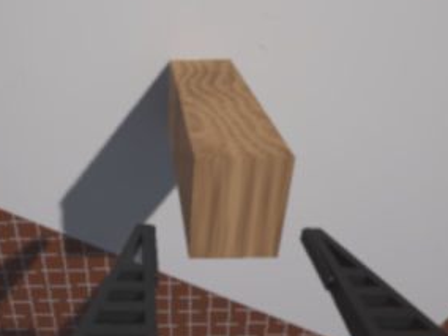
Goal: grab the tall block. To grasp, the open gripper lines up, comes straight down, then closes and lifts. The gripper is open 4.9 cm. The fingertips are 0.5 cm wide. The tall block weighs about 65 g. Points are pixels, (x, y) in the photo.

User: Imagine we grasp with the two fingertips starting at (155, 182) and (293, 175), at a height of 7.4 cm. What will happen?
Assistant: It's held firmly, and lifts cleanly.
